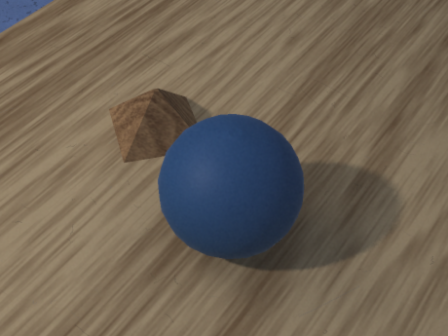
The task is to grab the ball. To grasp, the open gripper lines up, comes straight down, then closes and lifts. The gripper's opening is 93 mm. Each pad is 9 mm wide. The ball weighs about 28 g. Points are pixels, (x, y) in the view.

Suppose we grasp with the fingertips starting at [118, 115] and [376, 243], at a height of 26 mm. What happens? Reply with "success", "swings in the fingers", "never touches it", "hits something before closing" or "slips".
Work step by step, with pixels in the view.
Way in: clear.
The fingers overlap it by 19 mm from their tips.
Width at the pads: 43 mm
Once gripped, the pads press on it about 10° from head-on.
Weight: about 28 g
Center of mass: [229, 186], 3 mm horizontally from the middle of where it's gripped
The pads can hold that.
Answer: success
